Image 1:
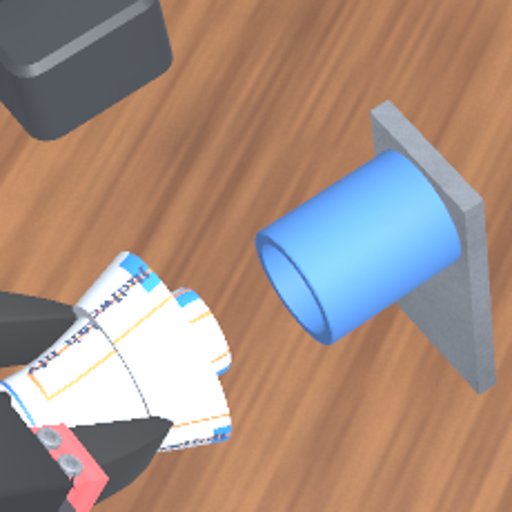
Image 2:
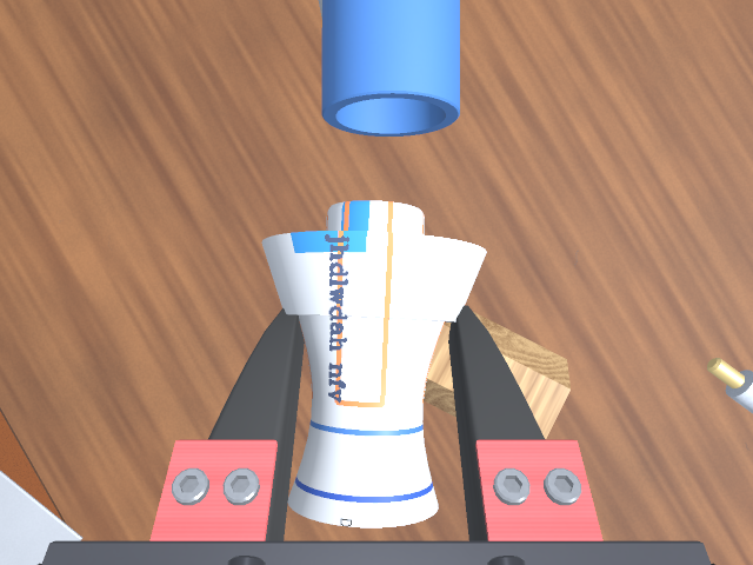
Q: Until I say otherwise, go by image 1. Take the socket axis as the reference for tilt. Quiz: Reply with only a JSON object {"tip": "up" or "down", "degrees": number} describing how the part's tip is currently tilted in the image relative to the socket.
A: {"tip": "down", "degrees": 4}

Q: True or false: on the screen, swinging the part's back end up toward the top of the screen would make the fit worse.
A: True

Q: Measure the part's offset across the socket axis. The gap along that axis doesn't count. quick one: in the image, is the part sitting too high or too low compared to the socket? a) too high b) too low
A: a

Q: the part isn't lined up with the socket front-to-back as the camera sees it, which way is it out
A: back, away from the camera

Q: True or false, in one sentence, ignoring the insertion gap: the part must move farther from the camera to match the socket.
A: False, it must not move farther from the camera.

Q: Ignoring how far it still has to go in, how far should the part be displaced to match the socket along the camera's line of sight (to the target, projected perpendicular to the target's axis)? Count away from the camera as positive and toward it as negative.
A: -0.7 mm
